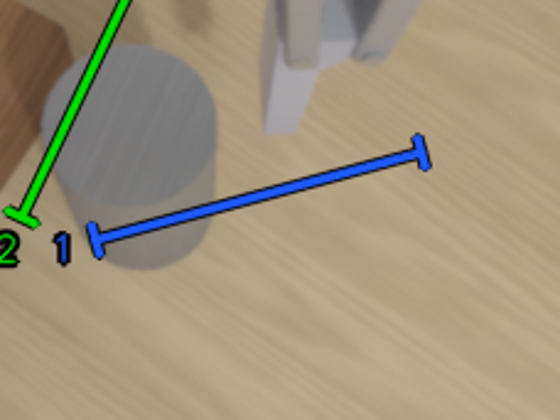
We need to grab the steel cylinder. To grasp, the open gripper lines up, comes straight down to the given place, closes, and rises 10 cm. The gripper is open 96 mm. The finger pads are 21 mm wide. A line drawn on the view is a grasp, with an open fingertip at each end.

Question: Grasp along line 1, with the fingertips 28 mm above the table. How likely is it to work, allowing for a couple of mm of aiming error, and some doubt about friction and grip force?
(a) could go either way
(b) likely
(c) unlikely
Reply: c
